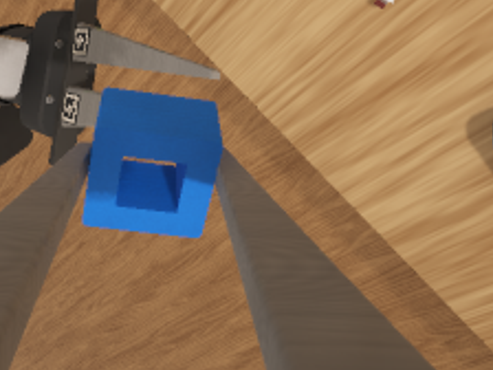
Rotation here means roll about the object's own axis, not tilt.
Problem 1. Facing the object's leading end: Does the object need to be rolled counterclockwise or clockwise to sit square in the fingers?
clockwise
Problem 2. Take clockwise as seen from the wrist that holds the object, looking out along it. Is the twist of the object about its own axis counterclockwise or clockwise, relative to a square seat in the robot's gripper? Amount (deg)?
clockwise, 7°
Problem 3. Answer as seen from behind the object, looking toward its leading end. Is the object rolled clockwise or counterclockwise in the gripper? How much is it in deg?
clockwise, 7°
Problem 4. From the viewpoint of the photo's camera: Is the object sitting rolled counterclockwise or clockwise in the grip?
clockwise
